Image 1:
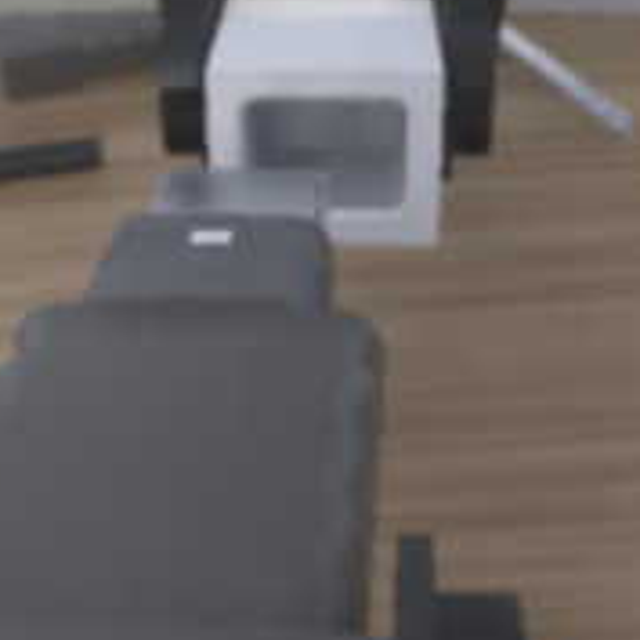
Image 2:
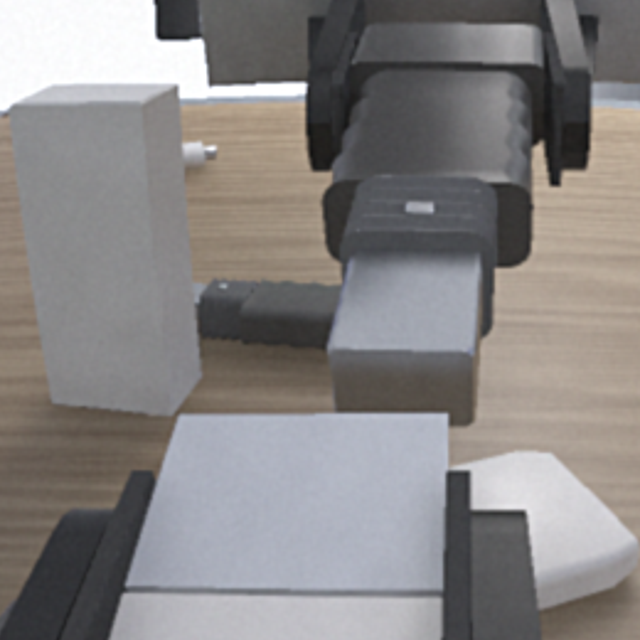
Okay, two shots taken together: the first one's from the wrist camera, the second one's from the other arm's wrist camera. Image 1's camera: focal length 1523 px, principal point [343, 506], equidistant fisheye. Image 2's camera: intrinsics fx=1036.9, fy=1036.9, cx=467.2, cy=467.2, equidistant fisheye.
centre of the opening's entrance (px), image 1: [324, 158]
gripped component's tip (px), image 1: [248, 218]
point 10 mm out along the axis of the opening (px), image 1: [322, 205]
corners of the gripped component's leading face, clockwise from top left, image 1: [169, 167], [325, 169], [326, 270], [173, 267]
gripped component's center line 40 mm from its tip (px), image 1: [164, 500]
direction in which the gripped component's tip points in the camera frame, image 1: [0.05, -0.53, 0.85]
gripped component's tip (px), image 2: [402, 388]
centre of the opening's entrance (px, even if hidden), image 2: [321, 494]
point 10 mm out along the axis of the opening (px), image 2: [334, 411]
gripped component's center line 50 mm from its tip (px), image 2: [441, 132]
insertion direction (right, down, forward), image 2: [0.00, 0.66, -0.75]
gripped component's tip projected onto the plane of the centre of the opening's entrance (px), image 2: [394, 494]
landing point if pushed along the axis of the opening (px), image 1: [258, 157]
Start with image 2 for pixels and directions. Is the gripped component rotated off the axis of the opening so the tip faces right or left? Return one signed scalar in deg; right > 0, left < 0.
-2.2
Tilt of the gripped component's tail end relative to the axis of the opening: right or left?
right
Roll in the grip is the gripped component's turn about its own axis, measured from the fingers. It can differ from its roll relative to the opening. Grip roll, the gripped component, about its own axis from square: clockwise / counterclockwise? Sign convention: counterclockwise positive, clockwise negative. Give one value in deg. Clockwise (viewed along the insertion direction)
0.0
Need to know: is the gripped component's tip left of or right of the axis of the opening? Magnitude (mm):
right, 5.4 mm
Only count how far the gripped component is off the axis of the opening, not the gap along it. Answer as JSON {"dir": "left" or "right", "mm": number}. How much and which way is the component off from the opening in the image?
{"dir": "right", "mm": 5.4}
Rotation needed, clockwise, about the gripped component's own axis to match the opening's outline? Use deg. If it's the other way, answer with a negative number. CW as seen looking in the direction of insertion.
0.0
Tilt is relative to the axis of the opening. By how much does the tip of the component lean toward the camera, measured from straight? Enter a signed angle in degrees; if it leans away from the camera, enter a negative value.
-2.3°
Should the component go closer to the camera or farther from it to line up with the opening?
Farther
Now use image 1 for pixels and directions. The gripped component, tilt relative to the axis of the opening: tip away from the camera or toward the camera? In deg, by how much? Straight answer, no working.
away, 1.6 deg
